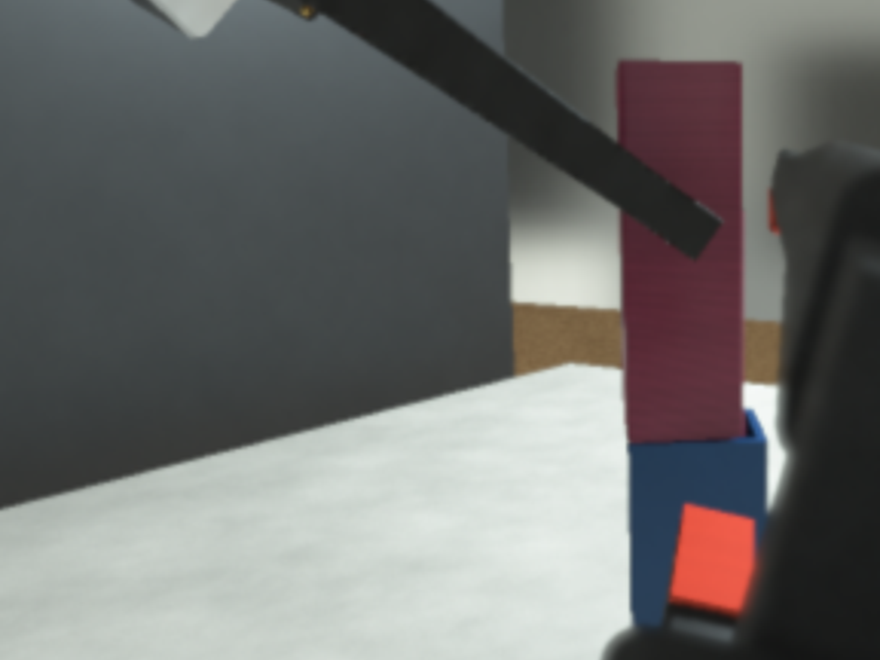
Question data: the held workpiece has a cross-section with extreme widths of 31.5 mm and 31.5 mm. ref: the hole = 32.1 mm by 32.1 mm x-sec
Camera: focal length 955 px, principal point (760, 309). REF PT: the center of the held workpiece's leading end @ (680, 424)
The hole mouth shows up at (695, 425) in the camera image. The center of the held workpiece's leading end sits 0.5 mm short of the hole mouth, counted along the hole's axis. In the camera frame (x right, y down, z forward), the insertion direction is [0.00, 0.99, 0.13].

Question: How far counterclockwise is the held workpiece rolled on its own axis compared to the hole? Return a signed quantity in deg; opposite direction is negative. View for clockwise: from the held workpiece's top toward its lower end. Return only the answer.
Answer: +3.4
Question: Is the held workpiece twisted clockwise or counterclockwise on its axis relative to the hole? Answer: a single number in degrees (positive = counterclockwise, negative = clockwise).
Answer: +3.4
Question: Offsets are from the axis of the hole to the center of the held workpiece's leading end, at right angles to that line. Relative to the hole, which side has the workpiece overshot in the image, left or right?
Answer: Left
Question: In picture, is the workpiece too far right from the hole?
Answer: No
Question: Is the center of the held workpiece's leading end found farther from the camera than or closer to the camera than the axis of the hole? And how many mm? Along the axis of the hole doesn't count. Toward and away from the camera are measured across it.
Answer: Hard to tell from this view: somewhere between 8.0 mm closer and 7.0 mm farther. A closer look or another angle would help.
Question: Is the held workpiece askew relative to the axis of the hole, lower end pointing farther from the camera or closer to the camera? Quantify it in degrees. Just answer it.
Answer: Farther, 1.0°
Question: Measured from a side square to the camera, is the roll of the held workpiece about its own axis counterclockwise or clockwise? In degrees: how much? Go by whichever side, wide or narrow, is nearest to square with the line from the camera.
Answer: Counterclockwise, 5.1°
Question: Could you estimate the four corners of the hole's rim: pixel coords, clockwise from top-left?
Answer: (638, 413), (745, 410), (757, 438), (637, 442)
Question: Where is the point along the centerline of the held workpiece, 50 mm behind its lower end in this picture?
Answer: (678, 248)
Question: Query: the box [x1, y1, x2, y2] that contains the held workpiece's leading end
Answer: [622, 408, 744, 443]
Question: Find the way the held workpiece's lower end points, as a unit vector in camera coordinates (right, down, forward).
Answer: [0.00, 0.99, 0.15]
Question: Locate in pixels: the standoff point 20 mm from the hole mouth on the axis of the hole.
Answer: (694, 355)
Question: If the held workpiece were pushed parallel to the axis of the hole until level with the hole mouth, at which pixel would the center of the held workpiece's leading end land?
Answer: (680, 426)
